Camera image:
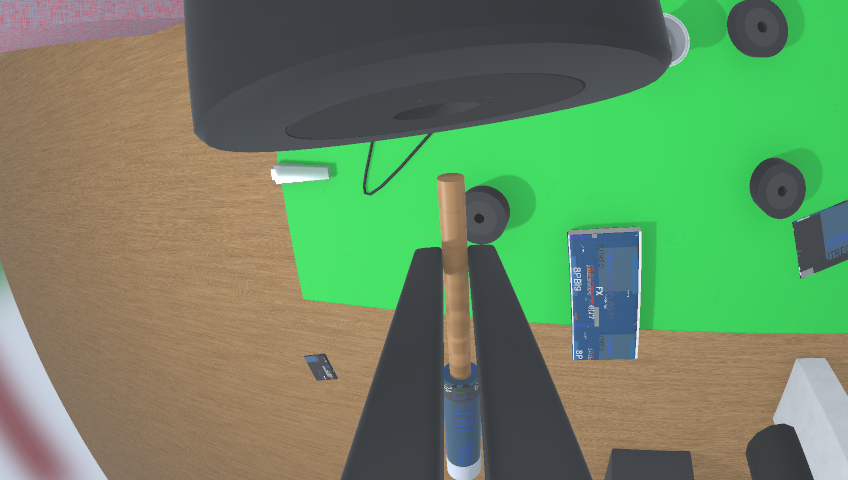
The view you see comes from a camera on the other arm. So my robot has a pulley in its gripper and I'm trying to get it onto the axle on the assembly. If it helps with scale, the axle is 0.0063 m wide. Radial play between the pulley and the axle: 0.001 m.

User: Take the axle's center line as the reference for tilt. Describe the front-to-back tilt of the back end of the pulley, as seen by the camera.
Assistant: Leaning away from the camera
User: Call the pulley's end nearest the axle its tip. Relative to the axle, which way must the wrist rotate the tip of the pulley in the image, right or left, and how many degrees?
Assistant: Left, 5.2 degrees
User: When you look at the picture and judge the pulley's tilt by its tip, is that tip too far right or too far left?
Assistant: The tip is too far right.
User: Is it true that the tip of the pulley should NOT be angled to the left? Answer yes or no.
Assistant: no
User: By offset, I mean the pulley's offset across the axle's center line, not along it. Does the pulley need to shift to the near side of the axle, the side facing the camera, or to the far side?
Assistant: far
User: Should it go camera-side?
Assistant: No.
